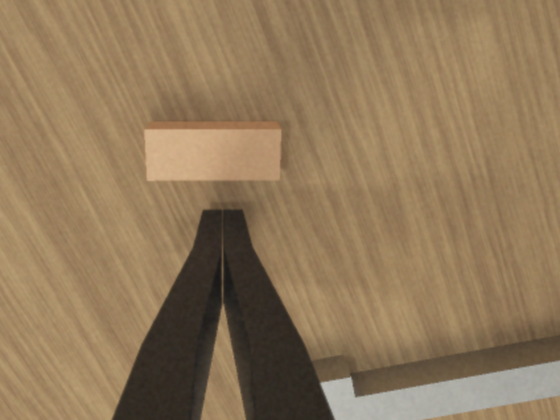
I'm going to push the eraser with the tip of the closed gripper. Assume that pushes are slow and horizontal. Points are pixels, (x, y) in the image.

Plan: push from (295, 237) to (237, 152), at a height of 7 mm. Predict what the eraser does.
It slides, and turns counterclockwise by about 35° (seen from above).
